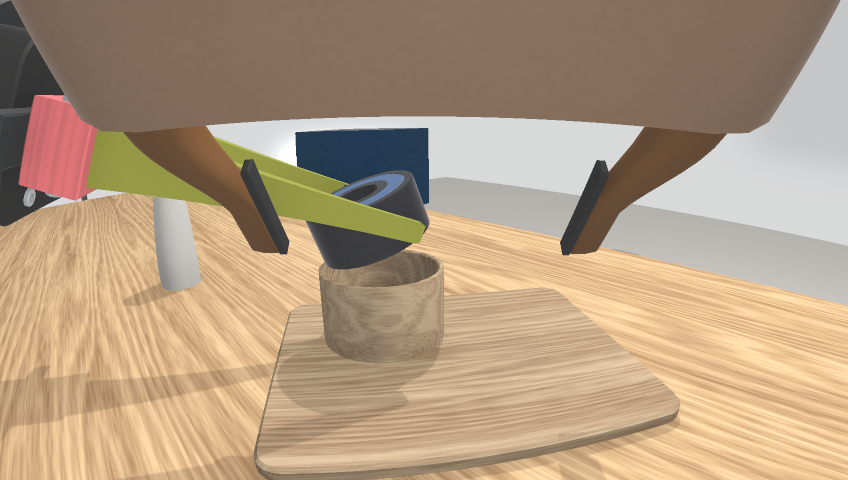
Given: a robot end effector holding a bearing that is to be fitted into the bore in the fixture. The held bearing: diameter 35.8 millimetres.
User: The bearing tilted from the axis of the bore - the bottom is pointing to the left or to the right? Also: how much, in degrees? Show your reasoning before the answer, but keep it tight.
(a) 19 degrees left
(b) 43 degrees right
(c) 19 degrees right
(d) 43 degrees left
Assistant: Bottom at (376, 238)
10 mm back along its center line: (364, 210)
If it were straight, that would be at (374, 207)
The difference has a component of 10.5 px to the left
At about 3.21 px/mm, that's 10.5 / 3.21 = 3.3 mm
Its upper end leans asin(3.3 / 10) = 19° that way, so its bottom points to the right
=> c
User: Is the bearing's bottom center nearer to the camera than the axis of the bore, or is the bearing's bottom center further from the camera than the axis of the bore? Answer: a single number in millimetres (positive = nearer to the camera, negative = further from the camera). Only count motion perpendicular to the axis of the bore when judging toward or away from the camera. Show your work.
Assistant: Bottom at (376, 238), bore at (381, 266)
Gap along the axis ≈ 8.7 mm
Pushed straight in, it lands at (377, 264)
Its miss has a component of 1.3 px further from the camera
Scale that way ≈ 0.97 px/mm
Offset = 1.3 / 0.97 = 1.3 mm
=> -1.3
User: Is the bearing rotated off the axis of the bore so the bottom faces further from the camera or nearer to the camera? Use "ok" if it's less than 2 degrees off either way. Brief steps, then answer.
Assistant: Bottom at (376, 238)
10 mm back along its center line: (364, 210)
If it were straight, that would be at (374, 207)
The difference has a component of 0.7 px nearer to the camera
At about 0.62 px/mm, that's 0.7 / 0.62 = 1.1 mm
Its upper end leans asin(1.1 / 10) = 6° that way, so its bottom points further from the camera
=> Further
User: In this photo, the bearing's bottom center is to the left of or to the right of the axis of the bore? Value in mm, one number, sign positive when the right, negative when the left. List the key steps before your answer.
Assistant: Bottom at (376, 238), bore at (381, 266)
Gap along the axis ≈ 8.7 mm
Pushed straight in, it lands at (377, 264)
Its miss has a component of 3.9 px to the left
Scale that way ≈ 3.11 px/mm
Offset = 3.9 / 3.11 = 1.3 mm
=> -1.3
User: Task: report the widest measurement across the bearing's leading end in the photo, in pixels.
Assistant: 113 px
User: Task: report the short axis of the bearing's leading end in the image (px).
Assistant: 39 px
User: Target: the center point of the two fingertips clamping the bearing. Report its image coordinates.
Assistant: (400, 217)
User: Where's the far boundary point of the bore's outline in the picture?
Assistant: (380, 250)
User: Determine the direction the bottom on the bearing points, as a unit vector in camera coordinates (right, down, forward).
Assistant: [0.32, 0.86, 0.39]
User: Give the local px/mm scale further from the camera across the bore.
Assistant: 1.0
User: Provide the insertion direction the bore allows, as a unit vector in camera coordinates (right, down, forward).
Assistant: [0.01, 0.97, 0.26]
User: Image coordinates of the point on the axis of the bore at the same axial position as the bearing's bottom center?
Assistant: (380, 239)
